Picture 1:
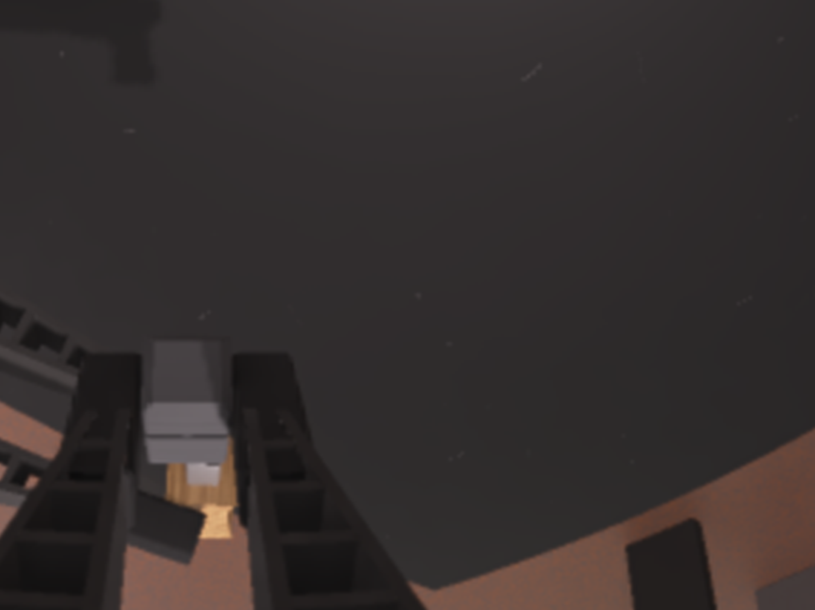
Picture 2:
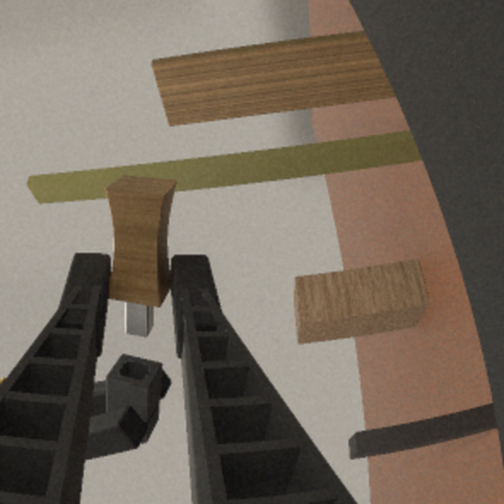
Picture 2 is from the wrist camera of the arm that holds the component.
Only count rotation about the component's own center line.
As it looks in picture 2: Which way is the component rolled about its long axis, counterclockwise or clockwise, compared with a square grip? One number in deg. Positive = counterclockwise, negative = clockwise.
-17
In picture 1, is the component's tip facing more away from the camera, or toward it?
Toward
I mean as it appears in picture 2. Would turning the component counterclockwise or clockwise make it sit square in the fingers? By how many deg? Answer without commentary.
17° counterclockwise
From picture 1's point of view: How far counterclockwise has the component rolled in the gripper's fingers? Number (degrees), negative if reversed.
17
